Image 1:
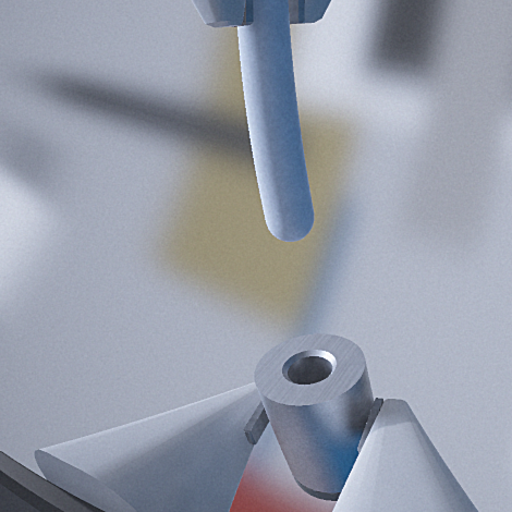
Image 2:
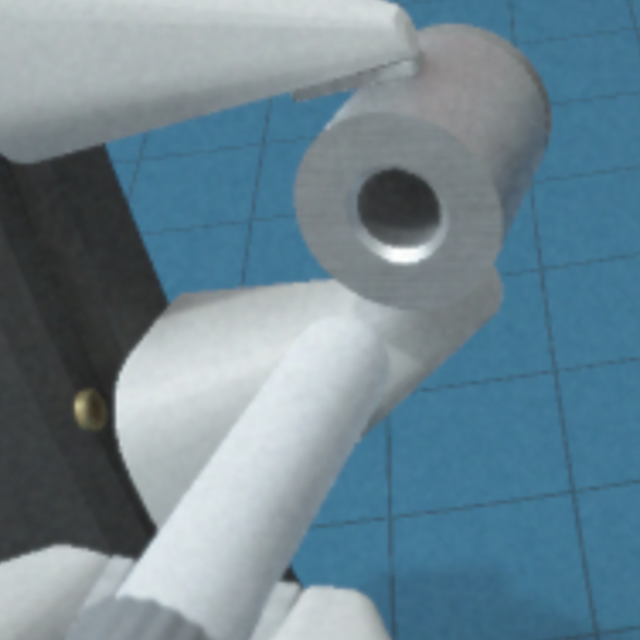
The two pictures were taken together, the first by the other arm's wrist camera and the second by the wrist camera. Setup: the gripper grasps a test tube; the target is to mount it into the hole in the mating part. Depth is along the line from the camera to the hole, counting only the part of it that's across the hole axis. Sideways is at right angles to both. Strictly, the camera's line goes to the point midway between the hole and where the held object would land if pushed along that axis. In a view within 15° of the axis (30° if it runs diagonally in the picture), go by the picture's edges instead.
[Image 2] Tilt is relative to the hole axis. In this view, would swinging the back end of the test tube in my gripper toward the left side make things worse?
Yes
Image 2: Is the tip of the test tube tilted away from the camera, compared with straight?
Yes
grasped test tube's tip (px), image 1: (294, 239)
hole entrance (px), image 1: (309, 366)
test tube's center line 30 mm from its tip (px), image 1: (266, 63)
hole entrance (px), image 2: (396, 213)
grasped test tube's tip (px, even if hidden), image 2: (354, 344)
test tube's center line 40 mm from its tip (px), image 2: (188, 608)
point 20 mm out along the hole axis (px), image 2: (339, 305)
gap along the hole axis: 25.5 mm
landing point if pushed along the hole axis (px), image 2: (425, 221)
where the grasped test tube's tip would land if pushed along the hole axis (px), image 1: (320, 358)
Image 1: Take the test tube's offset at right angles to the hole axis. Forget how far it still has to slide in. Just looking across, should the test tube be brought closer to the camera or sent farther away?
closer
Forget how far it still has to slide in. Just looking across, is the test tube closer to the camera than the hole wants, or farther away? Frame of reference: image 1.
farther away
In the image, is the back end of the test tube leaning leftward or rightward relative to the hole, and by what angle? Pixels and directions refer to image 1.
Leftward, 2°
